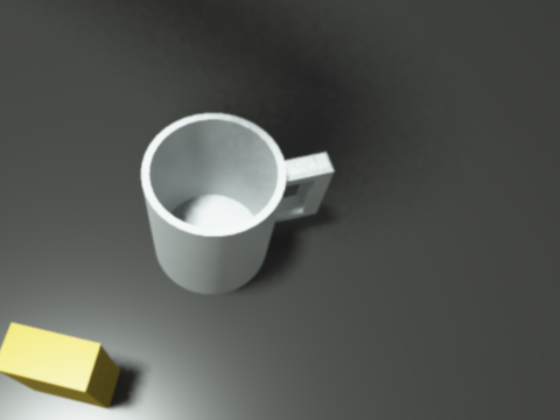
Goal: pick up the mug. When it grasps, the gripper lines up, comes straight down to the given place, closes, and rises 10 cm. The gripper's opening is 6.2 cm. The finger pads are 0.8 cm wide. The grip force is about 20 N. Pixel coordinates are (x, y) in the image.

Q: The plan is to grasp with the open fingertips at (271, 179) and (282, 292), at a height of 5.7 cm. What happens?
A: A finger hits the mug on the way in.
